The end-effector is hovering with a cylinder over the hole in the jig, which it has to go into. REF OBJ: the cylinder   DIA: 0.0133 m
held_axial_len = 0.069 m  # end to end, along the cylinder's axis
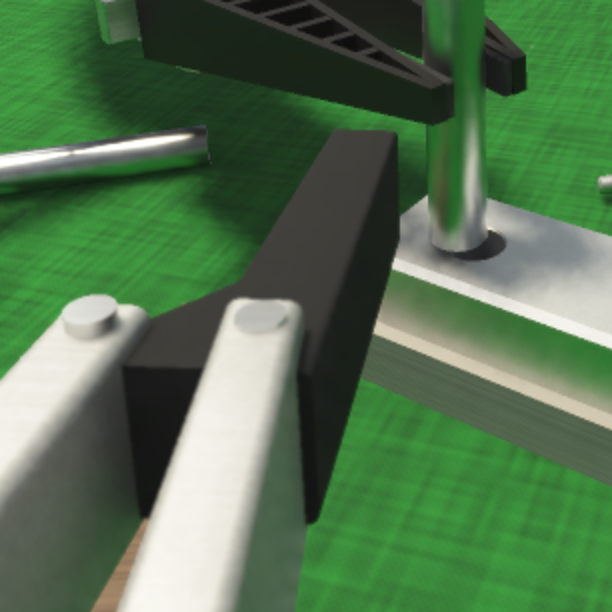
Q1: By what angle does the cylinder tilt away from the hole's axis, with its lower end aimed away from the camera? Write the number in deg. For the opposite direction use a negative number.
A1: 1
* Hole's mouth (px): x=475, y=242
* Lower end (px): x=458, y=234
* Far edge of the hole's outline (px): x=474, y=226
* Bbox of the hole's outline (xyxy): [446, 226, 504, 259]
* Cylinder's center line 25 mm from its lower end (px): x=456, y=139
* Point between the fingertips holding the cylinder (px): x=480, y=89
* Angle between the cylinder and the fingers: 91 degrees
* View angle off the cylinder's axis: 56 degrees
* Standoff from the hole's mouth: 2 mm
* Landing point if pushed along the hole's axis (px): x=458, y=241
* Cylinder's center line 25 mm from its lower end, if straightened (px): x=454, y=138
